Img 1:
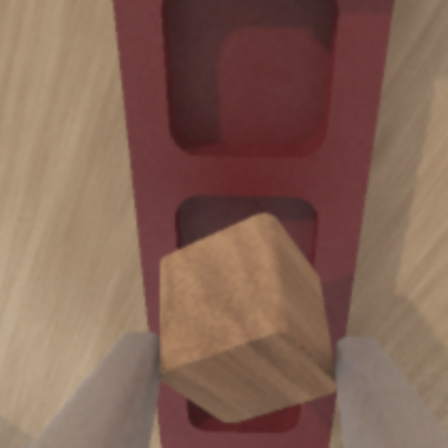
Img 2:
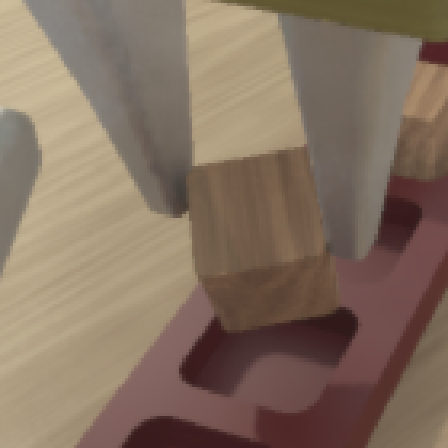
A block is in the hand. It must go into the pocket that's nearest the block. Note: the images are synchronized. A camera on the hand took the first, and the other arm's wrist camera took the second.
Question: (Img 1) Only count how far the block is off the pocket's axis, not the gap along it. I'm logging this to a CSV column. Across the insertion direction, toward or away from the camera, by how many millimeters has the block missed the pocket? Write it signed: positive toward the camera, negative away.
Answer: 5.8
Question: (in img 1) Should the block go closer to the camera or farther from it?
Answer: Farther
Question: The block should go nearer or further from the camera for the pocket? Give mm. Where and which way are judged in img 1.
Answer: Further, 5.8 mm.
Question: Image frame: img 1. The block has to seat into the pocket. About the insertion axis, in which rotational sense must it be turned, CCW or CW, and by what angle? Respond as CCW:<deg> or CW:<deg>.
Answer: CW:30.3
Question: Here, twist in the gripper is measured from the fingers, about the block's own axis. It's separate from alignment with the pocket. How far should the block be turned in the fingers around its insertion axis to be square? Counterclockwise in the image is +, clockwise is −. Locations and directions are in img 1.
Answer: -29.3°
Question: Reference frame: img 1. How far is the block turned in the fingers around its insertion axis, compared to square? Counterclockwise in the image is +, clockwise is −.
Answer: 29.3°
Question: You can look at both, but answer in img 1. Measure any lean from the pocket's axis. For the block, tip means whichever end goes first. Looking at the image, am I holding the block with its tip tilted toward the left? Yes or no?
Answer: Yes
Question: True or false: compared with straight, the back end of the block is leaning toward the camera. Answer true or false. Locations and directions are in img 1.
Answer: false
